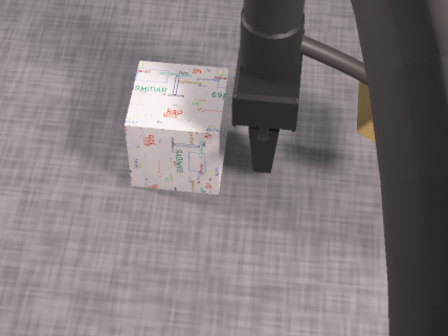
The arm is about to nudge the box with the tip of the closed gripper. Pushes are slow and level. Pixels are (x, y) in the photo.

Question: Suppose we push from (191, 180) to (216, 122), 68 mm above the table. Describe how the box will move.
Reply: It slides, and turns counterclockwise by about 30° (seen from above).
